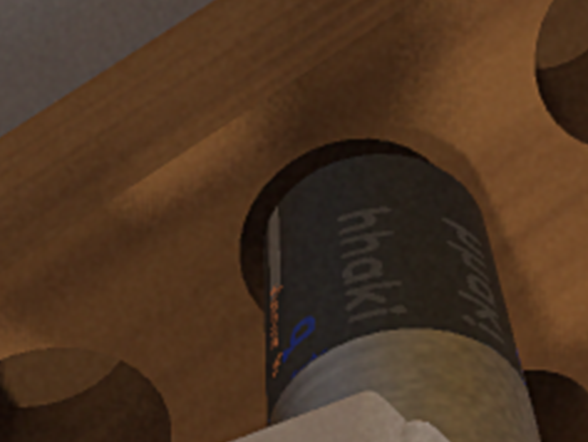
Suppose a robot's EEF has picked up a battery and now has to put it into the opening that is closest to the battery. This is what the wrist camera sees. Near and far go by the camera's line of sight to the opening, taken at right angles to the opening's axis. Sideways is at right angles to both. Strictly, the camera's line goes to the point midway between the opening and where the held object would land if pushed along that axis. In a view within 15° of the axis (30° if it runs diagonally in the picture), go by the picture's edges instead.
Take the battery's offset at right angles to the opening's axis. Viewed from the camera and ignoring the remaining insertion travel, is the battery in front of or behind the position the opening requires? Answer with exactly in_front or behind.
in_front

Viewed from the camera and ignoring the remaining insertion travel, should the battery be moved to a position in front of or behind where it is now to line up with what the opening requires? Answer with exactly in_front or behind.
behind

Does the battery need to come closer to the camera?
No.

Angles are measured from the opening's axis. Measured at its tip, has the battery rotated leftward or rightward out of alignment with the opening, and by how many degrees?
Rightward, 13.2°

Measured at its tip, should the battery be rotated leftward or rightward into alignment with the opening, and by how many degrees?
Leftward, 13.2°

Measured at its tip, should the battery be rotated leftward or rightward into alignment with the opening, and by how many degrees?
Leftward, 13.2°

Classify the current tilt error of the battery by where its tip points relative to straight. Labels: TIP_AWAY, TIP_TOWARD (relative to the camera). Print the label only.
TIP_TOWARD

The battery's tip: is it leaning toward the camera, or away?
toward
